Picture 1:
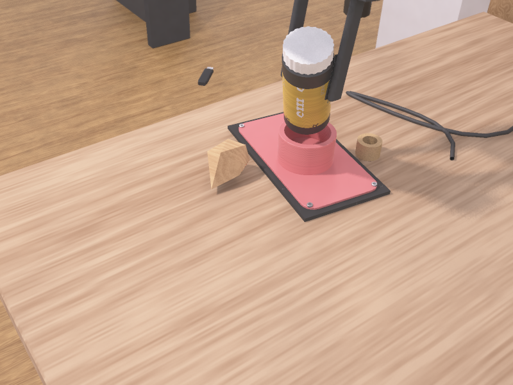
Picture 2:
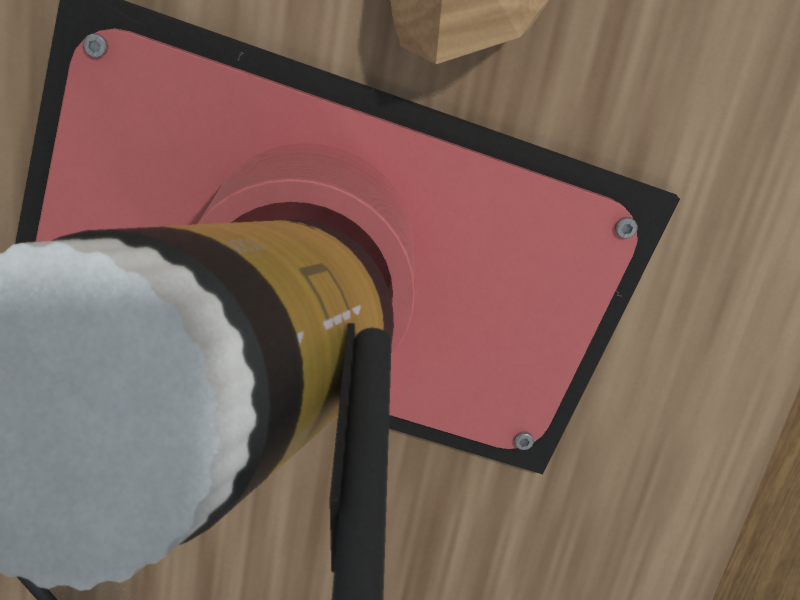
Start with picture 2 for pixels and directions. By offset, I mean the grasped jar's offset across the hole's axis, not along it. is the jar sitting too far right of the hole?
yes
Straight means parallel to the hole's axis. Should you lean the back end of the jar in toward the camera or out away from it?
away
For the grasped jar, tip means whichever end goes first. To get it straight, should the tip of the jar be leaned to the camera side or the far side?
Lean it 15° to the camera side.
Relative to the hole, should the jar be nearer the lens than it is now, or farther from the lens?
Farther
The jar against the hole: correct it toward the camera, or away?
away
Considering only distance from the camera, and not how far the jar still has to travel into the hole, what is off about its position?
It is too close to the camera
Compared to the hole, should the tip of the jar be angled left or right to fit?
Left.
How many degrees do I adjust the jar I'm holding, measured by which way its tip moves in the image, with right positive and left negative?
-15°
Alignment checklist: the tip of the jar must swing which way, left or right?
left
